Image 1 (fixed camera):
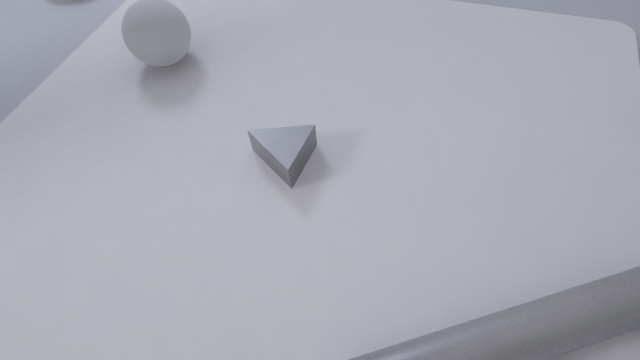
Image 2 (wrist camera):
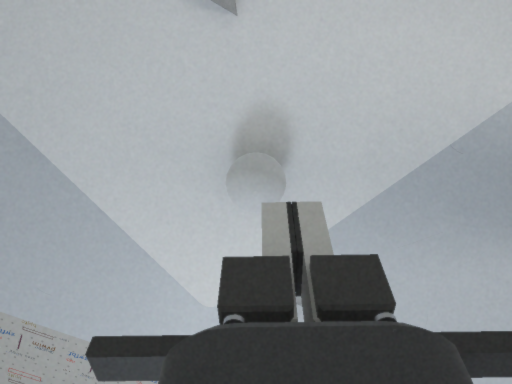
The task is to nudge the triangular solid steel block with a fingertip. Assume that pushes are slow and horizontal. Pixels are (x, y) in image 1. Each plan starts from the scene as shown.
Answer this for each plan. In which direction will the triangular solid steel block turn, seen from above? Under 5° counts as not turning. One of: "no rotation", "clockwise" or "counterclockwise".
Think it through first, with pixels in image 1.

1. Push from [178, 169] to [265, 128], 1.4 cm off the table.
Center of mass: [285, 151]
Looking along the push, its line passes 1.8 cm left of the center of mass.
Pushing on the left turns it clockwise.
Answer: clockwise

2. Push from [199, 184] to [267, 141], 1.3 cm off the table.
Center of mass: [285, 151]
Looking along the push, its line passes 0.9 cm left of the center of mass.
Pushing on the left turns it clockwise.
Answer: clockwise

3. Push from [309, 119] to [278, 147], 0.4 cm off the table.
Center of mass: [285, 151]
Looking along the push, its line passes 0.9 cm right of the center of mass.
Pushing on the right turns it counterclockwise.
Answer: counterclockwise
